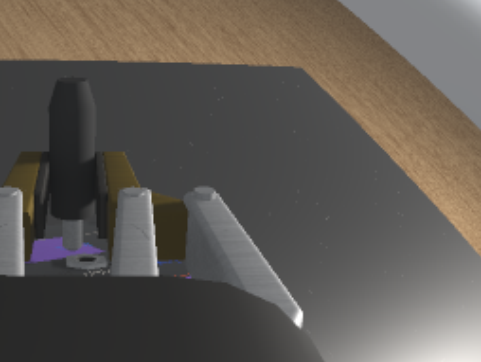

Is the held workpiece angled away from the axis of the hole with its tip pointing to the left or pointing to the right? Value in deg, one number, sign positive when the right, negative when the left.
1
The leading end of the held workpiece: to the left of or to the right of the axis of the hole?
left
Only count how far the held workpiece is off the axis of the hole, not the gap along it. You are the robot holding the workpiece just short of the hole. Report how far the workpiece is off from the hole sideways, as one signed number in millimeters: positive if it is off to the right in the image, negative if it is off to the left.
-4 mm
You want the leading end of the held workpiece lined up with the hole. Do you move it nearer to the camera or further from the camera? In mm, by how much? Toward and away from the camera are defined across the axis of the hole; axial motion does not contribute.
nearer, 3 mm
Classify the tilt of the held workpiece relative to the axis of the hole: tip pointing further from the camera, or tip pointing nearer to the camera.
further
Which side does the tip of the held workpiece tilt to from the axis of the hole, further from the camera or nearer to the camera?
further
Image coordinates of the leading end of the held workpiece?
[72, 248]
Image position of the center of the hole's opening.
[86, 259]
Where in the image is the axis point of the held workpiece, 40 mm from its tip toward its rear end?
[72, 109]
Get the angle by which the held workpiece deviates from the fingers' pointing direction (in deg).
90 degrees
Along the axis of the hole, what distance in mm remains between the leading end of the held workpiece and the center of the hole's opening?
2 mm
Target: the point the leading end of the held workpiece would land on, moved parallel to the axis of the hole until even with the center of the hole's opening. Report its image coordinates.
[72, 256]
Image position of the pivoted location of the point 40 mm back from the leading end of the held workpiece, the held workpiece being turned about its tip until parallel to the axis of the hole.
[76, 105]
